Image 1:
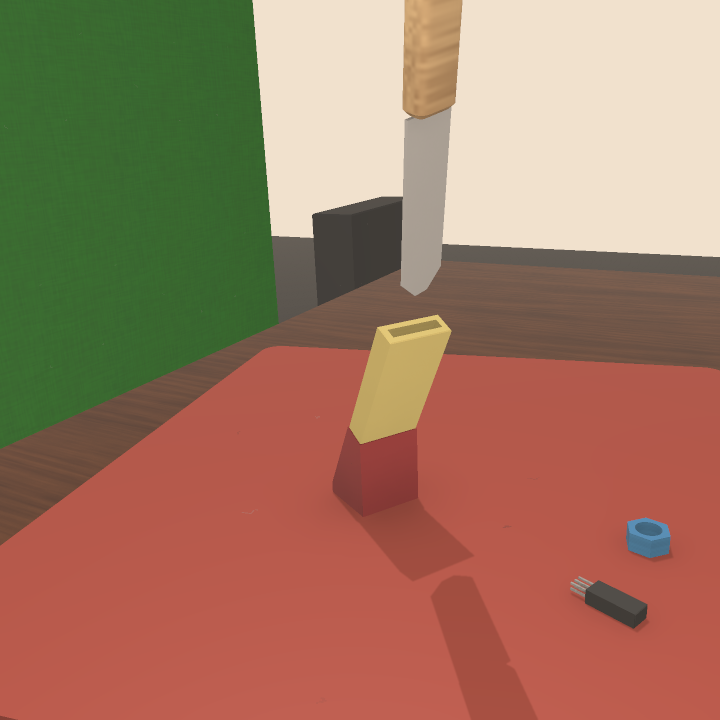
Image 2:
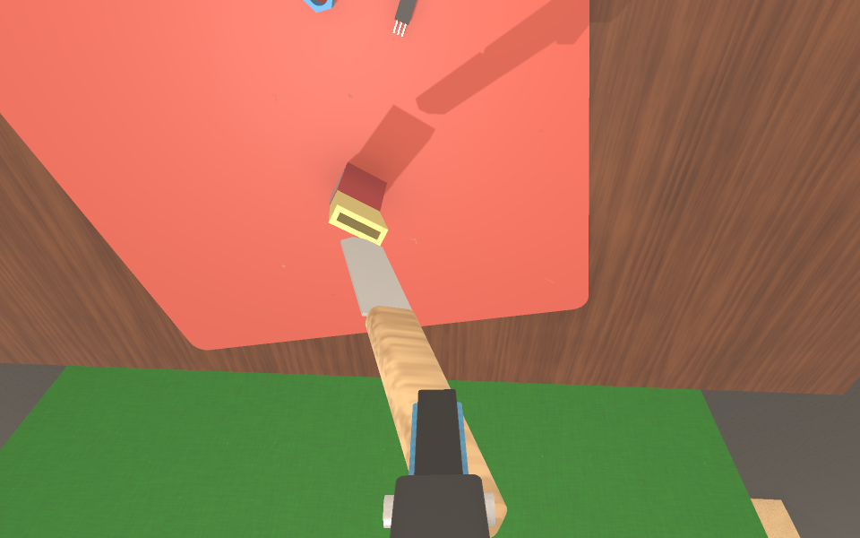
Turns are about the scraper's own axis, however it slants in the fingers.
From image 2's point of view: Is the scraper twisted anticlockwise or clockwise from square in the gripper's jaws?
Clockwise
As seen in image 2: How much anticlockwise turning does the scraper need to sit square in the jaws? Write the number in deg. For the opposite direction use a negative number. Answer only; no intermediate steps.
17.4
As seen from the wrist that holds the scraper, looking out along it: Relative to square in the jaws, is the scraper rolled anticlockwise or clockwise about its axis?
Clockwise
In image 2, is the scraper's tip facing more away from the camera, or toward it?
Away
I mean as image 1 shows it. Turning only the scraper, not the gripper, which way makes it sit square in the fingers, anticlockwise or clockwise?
Anticlockwise
